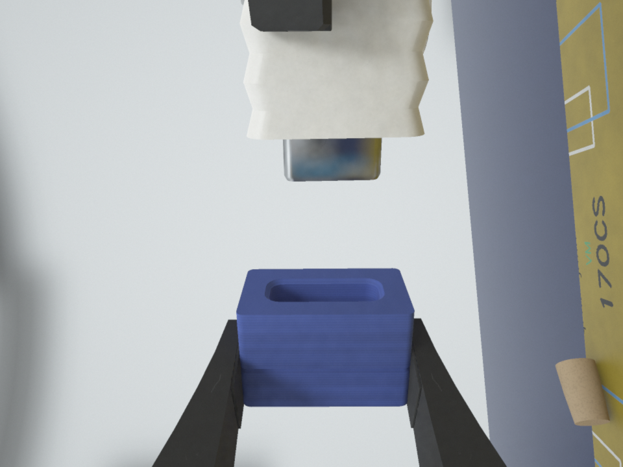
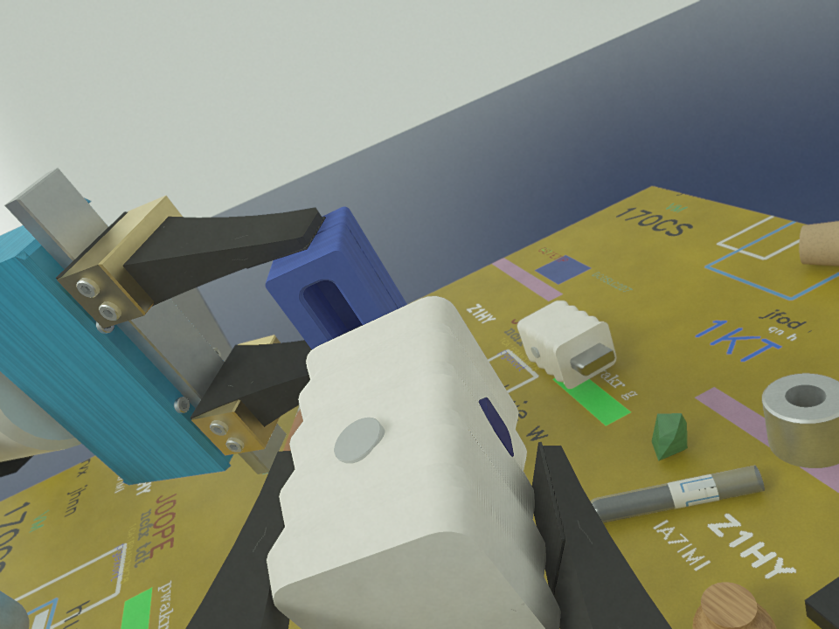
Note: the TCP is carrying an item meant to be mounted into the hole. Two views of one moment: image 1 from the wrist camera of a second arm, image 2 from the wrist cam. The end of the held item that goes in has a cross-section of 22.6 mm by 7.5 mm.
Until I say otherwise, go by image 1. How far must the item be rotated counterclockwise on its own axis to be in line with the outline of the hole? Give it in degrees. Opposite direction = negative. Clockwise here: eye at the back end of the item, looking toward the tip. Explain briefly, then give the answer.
Across its tip, its midline runs from [286, 177] to [376, 175]
Matched to the hole, that would run from [286, 177] to [376, 176]
So it's rolled about 2° counterclockwise
Answer: -2

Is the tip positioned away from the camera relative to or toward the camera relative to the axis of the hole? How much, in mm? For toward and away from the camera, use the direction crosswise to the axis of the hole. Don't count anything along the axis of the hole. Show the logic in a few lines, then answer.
Image 1: tip at [331, 176], hole at [324, 289]
Image 2: tip at [415, 352], hole at [339, 323]
Let g be the gap along the axis, d the offset away from image 1's camera, and s the offset to the right in image 1
s ≈ 1.6 mm
In image 1 it looks 26.6 mm out along the axis: 0.88 g + 0.48 d = 26.6
In image 2 it looks 16.5 mm across the axis (right is positive): 0.82 d + 0.57 s = 16.5
Solving: g = 19.9 mm, d = 19.0 mm
Answer: 19.0 mm away

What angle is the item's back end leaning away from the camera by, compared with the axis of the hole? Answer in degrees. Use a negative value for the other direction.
0

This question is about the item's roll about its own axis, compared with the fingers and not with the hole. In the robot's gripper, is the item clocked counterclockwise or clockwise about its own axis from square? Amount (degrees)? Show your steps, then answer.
Across its tip, its midline runs from [286, 177] to [376, 175]
Square in the fingers, that would run from [292, 172] to [374, 181]
So it's rolled about 28° counterclockwise
Answer: 28 deg counterclockwise
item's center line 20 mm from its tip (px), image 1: [332, 89]
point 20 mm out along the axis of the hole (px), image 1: [324, 201]
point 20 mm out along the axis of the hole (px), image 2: [332, 376]
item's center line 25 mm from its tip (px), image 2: [417, 438]
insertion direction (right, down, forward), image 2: [-0.02, -0.57, 0.82]
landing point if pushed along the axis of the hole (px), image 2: [413, 300]
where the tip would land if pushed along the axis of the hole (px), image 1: [331, 253]

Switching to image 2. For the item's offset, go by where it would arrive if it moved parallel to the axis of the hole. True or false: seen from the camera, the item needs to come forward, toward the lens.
False

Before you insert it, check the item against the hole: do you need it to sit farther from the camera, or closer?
Farther
